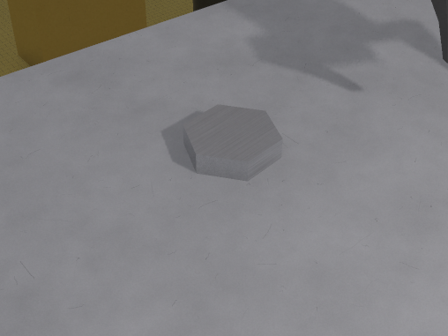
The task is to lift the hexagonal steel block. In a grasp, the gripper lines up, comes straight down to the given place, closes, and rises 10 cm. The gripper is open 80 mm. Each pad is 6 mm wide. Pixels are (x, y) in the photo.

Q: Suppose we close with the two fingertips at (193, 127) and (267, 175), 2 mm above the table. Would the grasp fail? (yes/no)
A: no
